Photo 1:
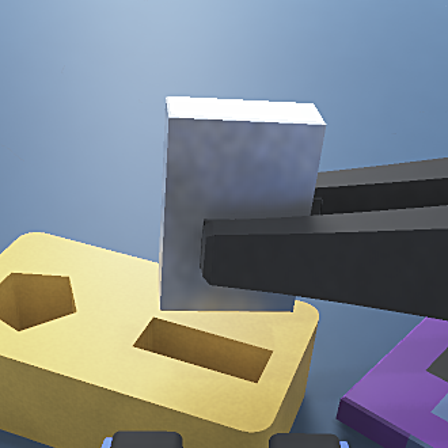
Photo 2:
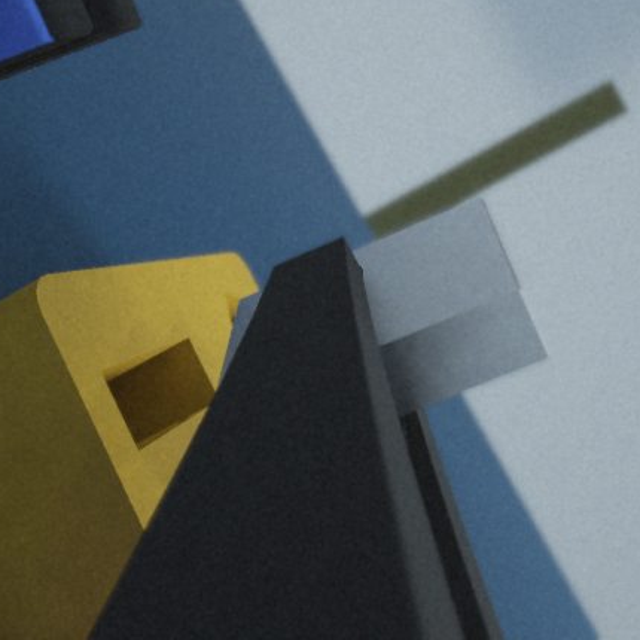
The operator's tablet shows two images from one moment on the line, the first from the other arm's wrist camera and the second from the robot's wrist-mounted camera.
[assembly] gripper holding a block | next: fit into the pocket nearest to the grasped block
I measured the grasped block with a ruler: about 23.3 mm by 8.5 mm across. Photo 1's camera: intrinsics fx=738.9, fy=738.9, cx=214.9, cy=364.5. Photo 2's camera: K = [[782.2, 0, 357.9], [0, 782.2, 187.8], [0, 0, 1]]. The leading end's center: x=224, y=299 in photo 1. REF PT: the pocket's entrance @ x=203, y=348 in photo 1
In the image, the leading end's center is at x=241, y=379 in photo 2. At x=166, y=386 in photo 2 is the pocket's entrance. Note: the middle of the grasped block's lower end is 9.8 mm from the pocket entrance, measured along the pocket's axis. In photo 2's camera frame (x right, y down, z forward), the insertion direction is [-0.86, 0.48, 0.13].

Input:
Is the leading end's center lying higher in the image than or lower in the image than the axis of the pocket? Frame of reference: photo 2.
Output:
Lower

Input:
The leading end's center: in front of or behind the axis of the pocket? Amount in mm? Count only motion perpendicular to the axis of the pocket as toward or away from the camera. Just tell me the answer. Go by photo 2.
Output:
2 mm in front

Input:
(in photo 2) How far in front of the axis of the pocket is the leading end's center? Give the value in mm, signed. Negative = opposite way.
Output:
2

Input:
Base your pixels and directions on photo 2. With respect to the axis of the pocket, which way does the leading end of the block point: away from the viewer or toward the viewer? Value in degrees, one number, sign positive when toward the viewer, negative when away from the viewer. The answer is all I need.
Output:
0

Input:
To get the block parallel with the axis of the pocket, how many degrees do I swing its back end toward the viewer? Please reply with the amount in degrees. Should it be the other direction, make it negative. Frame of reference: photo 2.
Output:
0

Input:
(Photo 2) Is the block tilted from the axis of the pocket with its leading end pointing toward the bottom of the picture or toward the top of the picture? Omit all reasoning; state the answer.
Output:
Up

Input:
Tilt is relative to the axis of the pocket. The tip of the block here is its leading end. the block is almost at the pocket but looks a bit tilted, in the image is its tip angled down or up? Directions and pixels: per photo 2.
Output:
its tip is angled up.

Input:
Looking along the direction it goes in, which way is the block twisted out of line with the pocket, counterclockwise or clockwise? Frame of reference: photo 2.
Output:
It's twisted 26° counterclockwise out of line.

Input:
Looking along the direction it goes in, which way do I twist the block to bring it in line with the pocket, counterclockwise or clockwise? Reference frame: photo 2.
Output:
Twist it 26° clockwise.
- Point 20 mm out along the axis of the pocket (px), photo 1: x=207, y=258
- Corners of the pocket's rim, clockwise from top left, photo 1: x=153, y=316, x=273, y=351, x=257, y=383, x=132, y=346
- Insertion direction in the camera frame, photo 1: [-0.05, 0.73, 0.68]
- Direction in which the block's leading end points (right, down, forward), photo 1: [-0.08, 0.79, 0.61]
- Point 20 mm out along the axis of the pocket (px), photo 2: x=307, y=310
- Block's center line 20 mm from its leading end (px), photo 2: x=398, y=314
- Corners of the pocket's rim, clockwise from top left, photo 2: x=100, y=370, x=188, y=337, x=219, y=399, x=138, y=451
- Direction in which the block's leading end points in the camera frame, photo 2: [-0.90, 0.40, 0.15]
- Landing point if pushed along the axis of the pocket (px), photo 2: x=171, y=416
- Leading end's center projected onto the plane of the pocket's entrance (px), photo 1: x=221, y=341

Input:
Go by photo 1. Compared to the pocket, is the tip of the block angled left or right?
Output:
Left.
